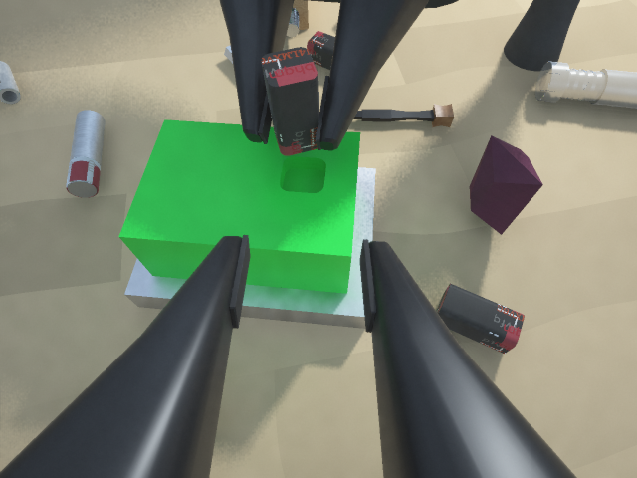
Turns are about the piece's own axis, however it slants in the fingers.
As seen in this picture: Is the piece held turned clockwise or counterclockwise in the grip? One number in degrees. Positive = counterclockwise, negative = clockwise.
25
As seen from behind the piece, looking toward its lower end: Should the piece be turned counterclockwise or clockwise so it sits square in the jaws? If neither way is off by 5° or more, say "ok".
clockwise
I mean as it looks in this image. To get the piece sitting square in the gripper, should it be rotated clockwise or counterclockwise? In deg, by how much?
25° clockwise
